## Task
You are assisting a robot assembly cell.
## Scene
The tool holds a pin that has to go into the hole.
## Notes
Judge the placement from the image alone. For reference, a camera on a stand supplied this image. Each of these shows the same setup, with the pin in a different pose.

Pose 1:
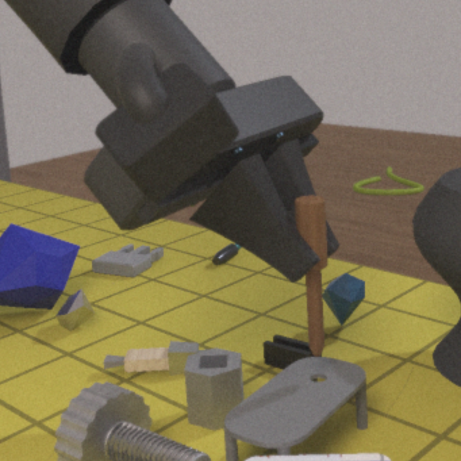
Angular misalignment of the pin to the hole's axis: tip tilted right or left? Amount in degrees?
0°
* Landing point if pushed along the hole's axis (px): (318, 378)
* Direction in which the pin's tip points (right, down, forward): [0.05, 0.99, 0.15]

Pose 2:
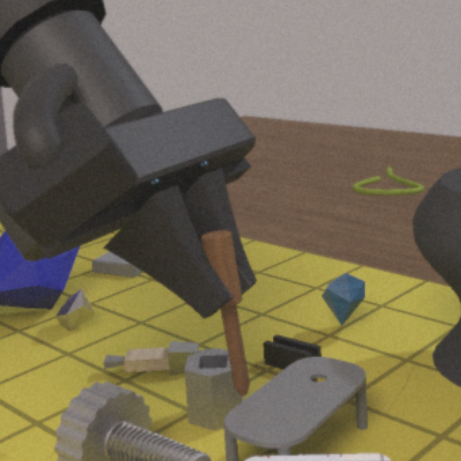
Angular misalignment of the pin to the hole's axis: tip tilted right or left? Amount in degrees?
Right, 6°
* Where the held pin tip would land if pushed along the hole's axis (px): (243, 395)
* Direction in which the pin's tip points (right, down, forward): [0.16, 0.98, 0.08]

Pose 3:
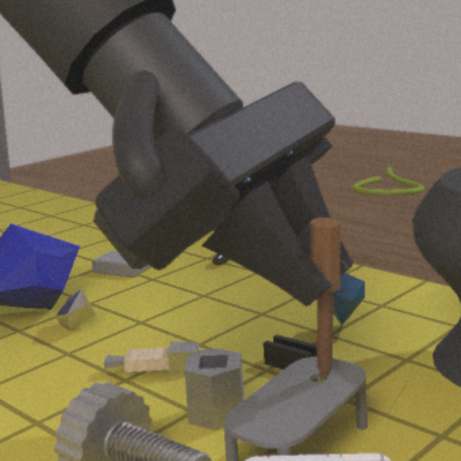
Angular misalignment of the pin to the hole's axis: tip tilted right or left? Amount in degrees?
Left, 3°
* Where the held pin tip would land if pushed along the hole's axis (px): (324, 376)
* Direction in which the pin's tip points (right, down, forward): [0.01, 0.99, 0.16]

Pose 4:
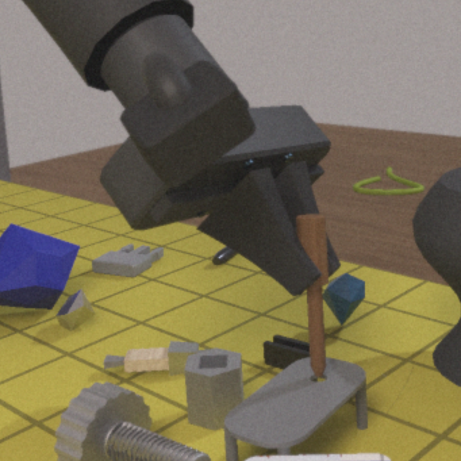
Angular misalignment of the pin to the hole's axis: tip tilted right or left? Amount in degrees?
0°
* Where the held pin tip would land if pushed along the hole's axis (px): (319, 377)
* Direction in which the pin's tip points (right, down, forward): [0.05, 1.00, 0.00]

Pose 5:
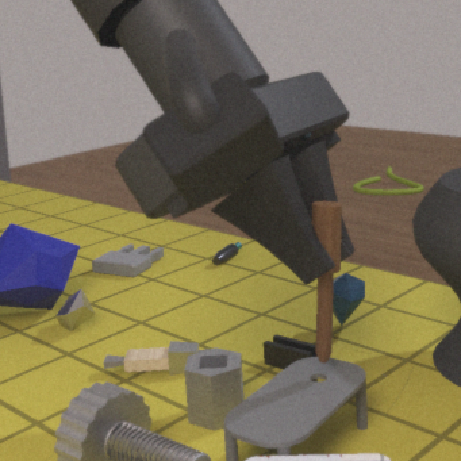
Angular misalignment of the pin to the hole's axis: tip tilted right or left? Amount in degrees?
Left, 4°
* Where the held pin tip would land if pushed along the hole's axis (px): (324, 376)
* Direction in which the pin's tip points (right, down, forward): [-0.02, 1.00, 0.05]

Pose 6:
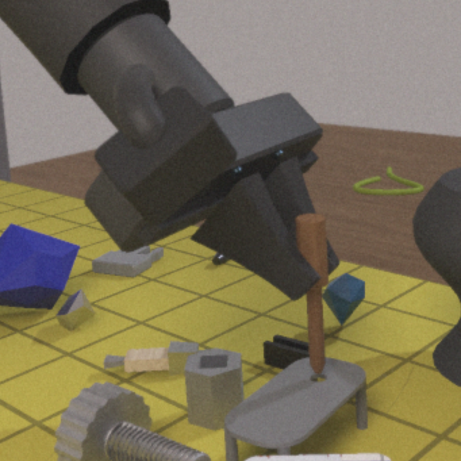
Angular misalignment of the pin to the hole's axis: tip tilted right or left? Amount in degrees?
0°
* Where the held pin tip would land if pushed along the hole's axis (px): (318, 378)
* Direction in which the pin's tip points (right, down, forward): [0.06, 0.99, 0.15]

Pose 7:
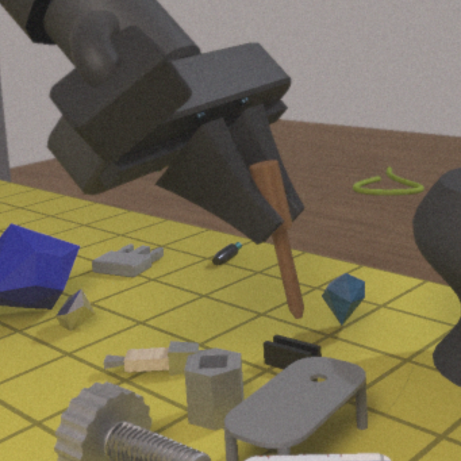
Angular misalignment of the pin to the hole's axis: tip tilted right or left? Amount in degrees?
Right, 10°
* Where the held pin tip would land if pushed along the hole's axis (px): (301, 374)
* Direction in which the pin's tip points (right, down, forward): [0.22, 0.97, 0.09]

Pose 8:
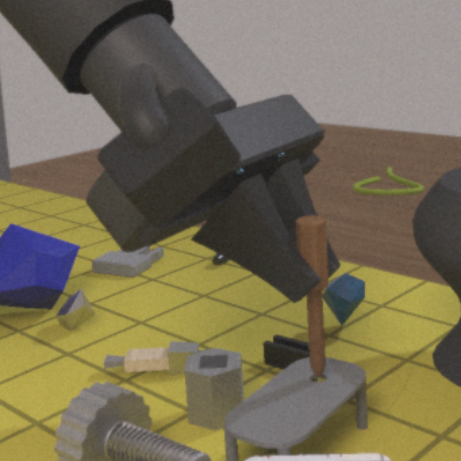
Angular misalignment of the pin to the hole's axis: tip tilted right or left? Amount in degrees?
0°
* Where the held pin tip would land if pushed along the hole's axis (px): (318, 378)
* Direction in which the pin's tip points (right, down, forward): [0.06, 0.99, 0.14]
